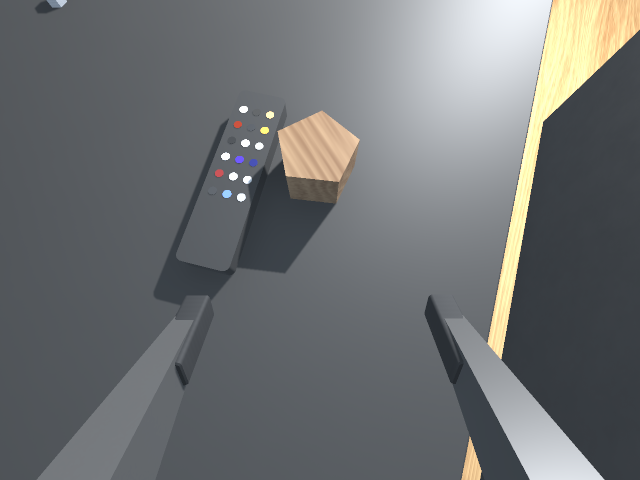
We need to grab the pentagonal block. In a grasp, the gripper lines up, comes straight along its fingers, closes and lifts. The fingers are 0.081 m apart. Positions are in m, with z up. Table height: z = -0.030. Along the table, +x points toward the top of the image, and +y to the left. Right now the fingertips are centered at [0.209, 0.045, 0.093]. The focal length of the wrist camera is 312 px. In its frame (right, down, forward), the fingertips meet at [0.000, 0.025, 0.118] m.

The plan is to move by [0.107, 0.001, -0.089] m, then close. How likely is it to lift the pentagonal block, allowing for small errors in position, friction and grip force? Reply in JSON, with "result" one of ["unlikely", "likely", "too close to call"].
{"result": "too close to call"}

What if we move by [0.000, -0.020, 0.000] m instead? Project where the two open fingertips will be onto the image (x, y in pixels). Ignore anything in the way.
[264, 305] and [477, 304]

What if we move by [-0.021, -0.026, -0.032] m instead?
[287, 359] and [464, 358]

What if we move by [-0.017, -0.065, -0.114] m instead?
[353, 344] and [467, 343]
